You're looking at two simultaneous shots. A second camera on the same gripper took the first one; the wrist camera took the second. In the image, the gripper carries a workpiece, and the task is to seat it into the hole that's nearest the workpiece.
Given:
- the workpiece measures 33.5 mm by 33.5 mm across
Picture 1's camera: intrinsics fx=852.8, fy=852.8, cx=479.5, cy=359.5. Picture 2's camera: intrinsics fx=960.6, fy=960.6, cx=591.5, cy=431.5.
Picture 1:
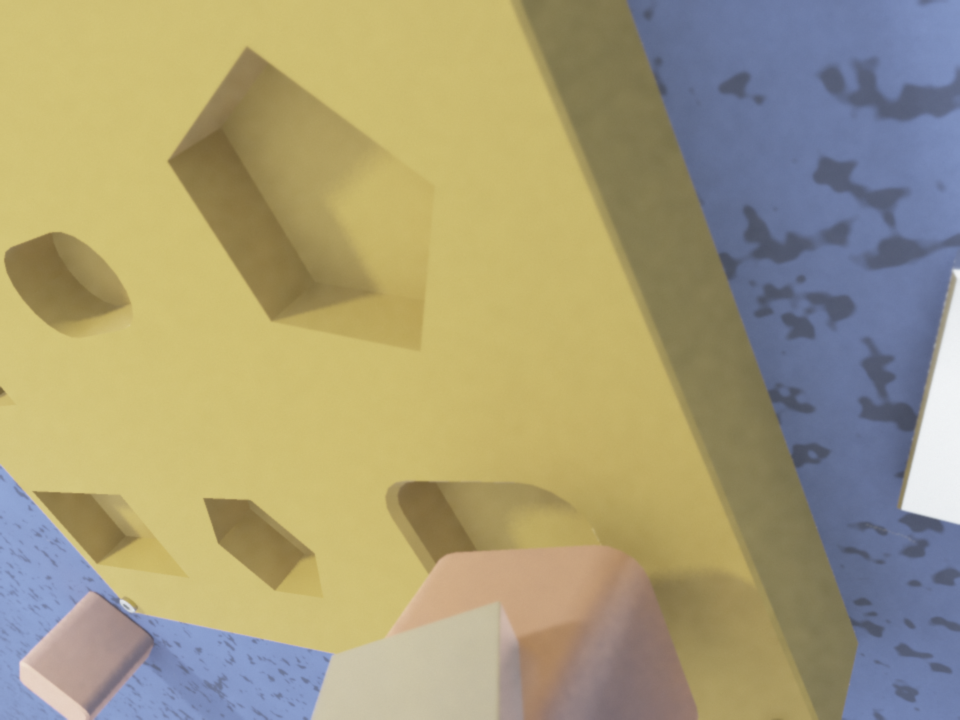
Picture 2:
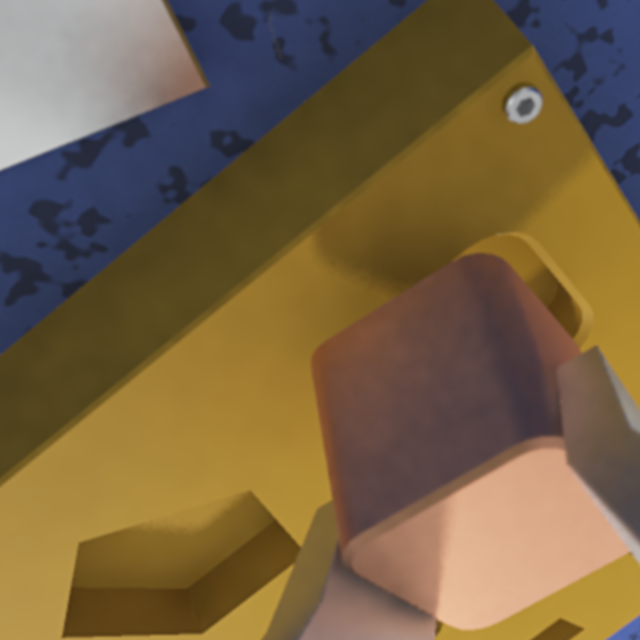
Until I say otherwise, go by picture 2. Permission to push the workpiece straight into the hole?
No. Swing the workpiece's tail end 11° right and 7° away from the camera, pivoting on its leading end. Shift the workpiece 3.7 mm right and 15.7 mm away from the camera. Then push it straight in.
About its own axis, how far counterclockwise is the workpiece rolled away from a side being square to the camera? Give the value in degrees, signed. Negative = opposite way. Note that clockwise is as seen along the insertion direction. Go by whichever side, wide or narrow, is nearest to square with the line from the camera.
22
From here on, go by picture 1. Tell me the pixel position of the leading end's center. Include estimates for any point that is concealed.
(564, 639)
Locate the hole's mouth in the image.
(512, 572)
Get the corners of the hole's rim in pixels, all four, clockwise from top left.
(377, 486), (564, 490), (654, 663), (473, 634)
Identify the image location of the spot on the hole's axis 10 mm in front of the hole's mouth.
(484, 620)
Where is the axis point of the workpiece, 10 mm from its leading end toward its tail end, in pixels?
(540, 691)
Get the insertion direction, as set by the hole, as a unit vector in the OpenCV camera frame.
[0.47, -0.60, 0.65]
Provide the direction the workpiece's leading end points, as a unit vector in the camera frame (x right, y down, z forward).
[0.41, -0.44, 0.80]
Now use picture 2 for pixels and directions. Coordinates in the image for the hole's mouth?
(473, 348)
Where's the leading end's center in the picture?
(452, 358)
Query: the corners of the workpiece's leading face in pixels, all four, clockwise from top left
(302, 356), (484, 242), (584, 359), (425, 452)
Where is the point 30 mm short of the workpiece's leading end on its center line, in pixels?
(497, 513)
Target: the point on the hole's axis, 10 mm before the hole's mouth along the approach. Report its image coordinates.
(498, 388)
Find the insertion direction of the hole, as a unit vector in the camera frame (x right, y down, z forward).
[-0.49, -0.72, 0.49]
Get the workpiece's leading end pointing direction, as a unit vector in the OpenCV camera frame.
[-0.29, -0.75, 0.60]
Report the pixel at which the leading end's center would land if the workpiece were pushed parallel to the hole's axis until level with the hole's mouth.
(422, 309)
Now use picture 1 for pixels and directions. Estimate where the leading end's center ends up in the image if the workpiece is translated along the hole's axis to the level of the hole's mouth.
(594, 578)
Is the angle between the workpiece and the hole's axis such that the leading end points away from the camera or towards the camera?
Away
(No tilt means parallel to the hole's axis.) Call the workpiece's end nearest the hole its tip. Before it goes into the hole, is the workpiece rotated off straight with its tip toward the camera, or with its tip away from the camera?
It's rotated with its tip away from the camera.
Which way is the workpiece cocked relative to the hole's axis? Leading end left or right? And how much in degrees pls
Left, 1°
